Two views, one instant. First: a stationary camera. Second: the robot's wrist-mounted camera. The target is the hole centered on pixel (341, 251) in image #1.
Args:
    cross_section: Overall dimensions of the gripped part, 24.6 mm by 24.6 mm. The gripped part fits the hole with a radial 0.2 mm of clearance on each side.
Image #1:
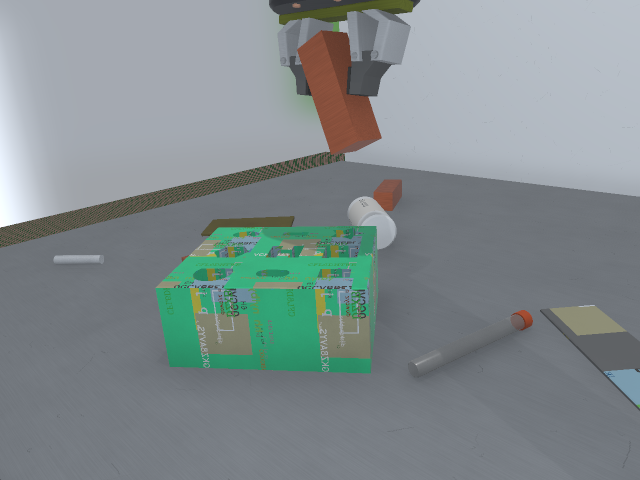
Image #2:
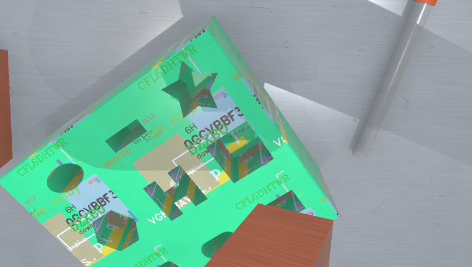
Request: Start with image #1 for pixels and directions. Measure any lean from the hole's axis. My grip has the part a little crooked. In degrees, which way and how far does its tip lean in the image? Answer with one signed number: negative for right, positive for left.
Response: -15.6°
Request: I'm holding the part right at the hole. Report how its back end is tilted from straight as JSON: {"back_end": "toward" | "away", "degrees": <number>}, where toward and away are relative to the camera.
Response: {"back_end": "away", "degrees": 19.5}
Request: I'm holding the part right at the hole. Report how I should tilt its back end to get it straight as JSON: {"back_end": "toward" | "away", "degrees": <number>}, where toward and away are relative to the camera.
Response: {"back_end": "toward", "degrees": 19.5}
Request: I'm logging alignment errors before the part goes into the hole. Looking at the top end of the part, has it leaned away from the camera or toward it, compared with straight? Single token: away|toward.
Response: away
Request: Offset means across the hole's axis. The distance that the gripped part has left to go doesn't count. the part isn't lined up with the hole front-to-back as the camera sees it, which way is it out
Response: forward, toward the camera
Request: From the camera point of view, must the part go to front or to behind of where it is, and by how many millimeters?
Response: To behind, 9.2 mm
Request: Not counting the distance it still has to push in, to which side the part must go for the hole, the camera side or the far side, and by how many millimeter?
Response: To the far side, 9.2 mm.
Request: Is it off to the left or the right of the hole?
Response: right
